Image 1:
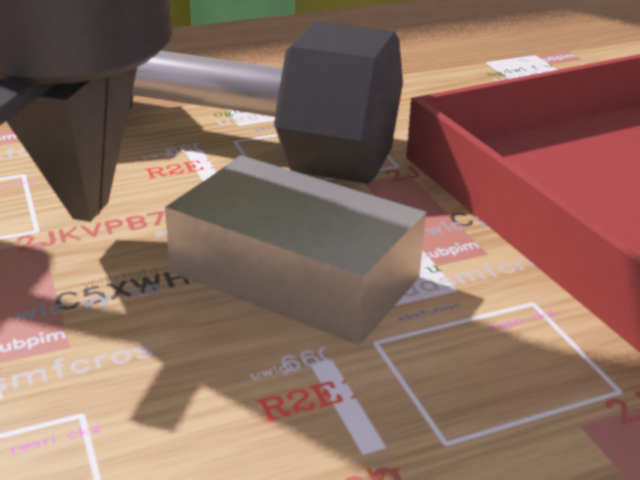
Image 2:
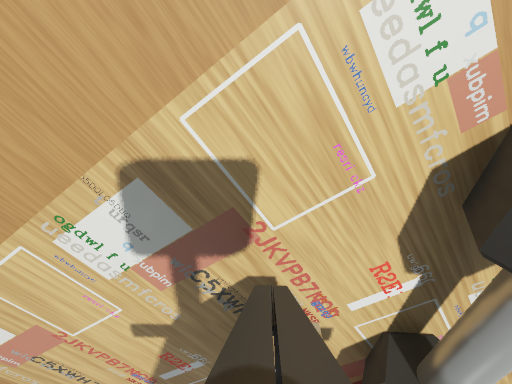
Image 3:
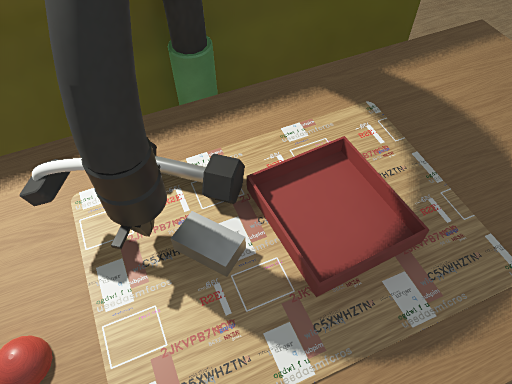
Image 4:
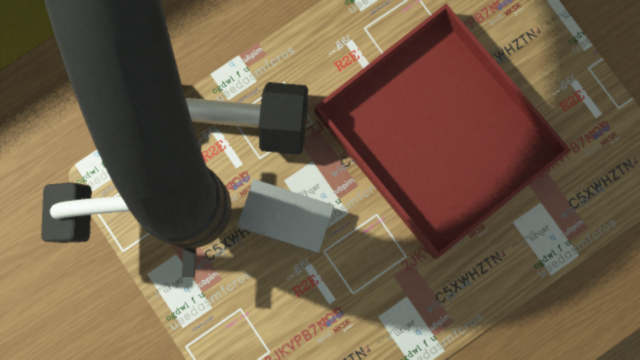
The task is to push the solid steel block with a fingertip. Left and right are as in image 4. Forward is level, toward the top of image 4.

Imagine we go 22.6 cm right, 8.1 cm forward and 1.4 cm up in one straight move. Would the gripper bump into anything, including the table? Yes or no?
Yes
